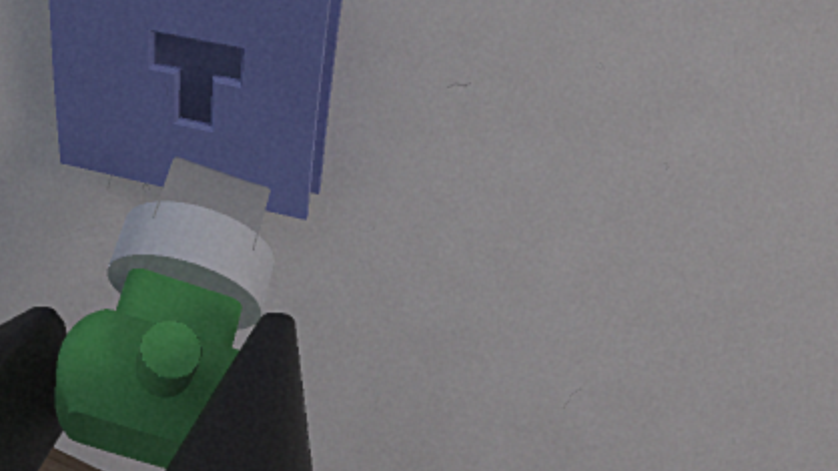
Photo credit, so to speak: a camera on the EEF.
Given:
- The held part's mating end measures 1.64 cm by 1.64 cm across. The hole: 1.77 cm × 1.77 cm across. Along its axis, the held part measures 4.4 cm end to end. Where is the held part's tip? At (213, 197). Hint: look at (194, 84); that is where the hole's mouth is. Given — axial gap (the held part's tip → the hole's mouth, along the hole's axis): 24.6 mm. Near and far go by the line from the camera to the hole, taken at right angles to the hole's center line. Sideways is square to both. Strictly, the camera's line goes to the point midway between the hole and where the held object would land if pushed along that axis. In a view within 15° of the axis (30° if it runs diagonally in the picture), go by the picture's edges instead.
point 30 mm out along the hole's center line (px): (124, 171)
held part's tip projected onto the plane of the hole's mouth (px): (260, 124)
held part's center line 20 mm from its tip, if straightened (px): (166, 272)
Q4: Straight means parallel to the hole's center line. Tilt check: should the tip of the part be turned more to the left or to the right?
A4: right
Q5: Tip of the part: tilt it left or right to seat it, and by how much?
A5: Right by 13.3°
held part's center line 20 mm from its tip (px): (181, 301)
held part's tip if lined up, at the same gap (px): (138, 153)
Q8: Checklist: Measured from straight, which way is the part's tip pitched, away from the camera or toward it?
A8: The tip is pitched 13.2° toward the camera.
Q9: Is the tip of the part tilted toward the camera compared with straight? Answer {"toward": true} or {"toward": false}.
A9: {"toward": true}
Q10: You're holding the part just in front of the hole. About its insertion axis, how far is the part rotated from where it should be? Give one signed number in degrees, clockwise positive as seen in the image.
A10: +16.8°
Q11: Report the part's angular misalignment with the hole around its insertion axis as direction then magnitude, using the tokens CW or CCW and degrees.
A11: CW 16.8
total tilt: 18.6°
